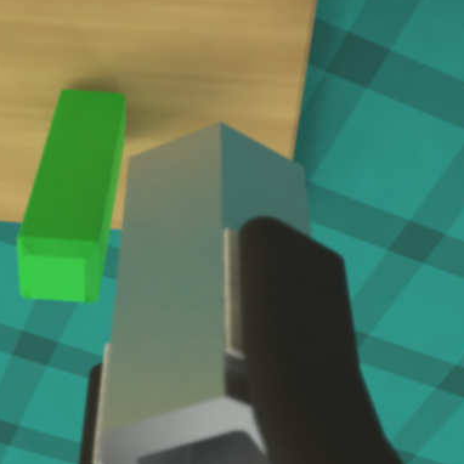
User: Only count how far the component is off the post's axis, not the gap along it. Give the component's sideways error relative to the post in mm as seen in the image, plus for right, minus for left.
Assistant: +21.5 mm

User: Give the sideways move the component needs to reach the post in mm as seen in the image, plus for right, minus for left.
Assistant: -21.5 mm

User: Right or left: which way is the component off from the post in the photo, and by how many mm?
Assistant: Right, 21.5 mm

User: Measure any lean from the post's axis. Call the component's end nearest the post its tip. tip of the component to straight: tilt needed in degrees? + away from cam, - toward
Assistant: +6°

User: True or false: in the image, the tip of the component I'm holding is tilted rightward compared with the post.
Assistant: False

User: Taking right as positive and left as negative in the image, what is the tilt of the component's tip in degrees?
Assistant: -2°

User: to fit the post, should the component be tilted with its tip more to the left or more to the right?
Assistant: right

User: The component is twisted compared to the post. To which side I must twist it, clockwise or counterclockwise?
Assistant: Clockwise

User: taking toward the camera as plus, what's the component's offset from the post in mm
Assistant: +20.4 mm
